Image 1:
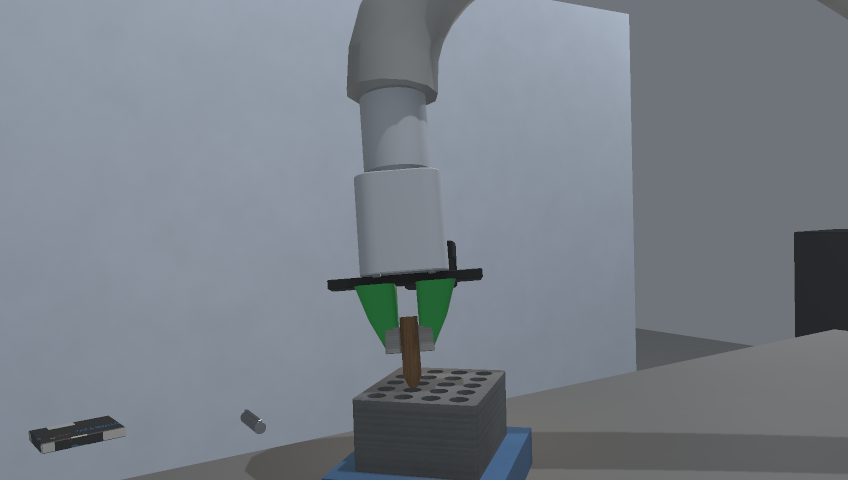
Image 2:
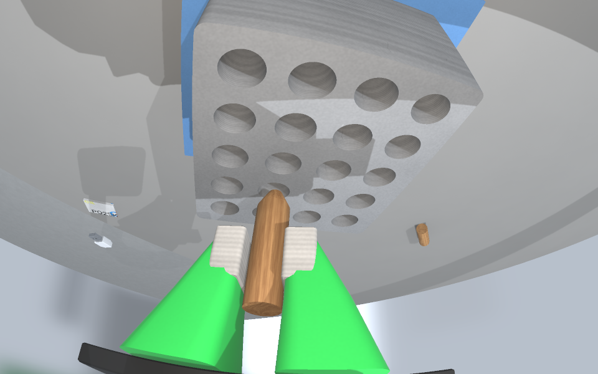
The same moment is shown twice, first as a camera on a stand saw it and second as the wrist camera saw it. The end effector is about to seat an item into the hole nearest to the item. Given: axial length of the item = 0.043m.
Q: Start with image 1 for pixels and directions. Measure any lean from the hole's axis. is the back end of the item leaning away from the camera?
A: yes
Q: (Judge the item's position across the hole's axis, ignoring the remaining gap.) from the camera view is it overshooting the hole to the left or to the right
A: to the right
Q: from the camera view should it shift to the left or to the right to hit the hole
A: to the left
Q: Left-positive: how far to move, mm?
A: 0.7 mm
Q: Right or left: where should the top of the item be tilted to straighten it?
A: right
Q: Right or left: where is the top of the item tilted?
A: left
